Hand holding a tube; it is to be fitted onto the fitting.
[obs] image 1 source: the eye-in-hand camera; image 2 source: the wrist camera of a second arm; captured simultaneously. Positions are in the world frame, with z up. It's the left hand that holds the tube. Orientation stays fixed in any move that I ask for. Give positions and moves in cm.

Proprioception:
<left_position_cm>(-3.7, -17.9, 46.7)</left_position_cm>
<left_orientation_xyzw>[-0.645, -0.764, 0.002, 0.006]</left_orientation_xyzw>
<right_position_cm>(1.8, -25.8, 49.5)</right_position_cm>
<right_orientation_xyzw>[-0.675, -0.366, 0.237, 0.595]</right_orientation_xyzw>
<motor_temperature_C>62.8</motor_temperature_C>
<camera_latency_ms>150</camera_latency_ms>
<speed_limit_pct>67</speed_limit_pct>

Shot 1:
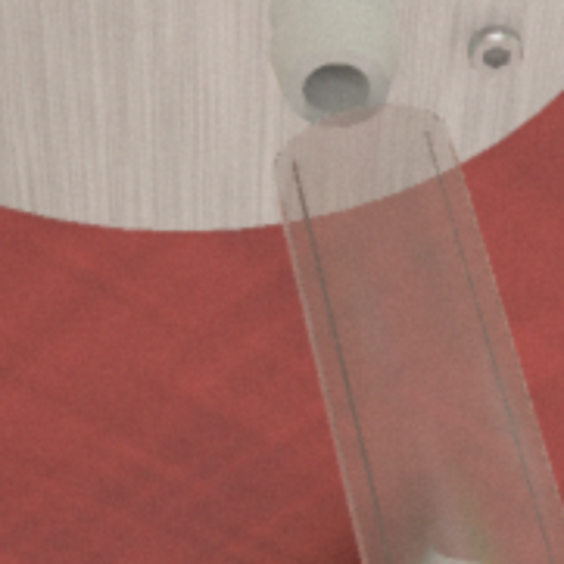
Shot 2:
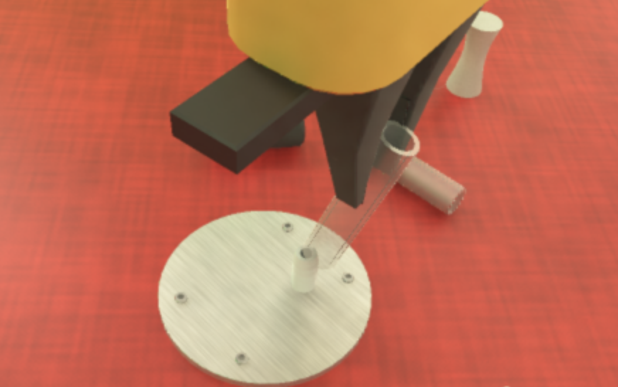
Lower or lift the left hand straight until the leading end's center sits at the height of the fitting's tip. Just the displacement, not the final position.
(0.0, 0.0, -0.2)
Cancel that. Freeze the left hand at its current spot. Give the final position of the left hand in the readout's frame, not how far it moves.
(-3.7, -17.9, 46.7)
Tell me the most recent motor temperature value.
62.8 C
